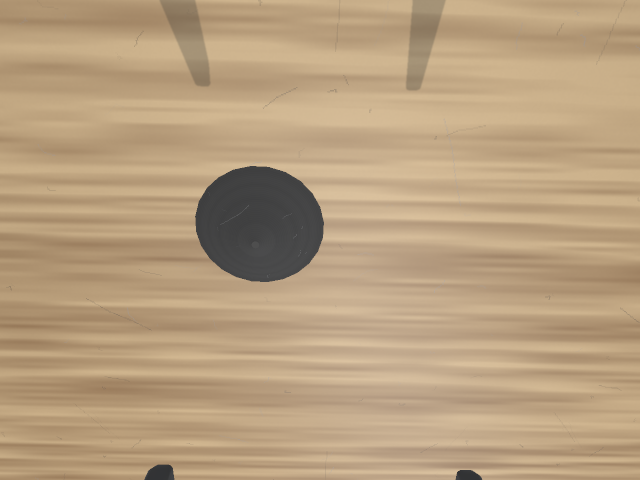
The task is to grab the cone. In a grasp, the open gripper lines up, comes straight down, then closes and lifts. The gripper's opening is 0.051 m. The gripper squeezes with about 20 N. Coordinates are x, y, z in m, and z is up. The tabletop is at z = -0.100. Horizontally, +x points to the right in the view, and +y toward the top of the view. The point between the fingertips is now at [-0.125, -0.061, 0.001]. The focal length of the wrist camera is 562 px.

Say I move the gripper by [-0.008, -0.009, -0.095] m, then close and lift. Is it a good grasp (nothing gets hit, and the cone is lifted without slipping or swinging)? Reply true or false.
false
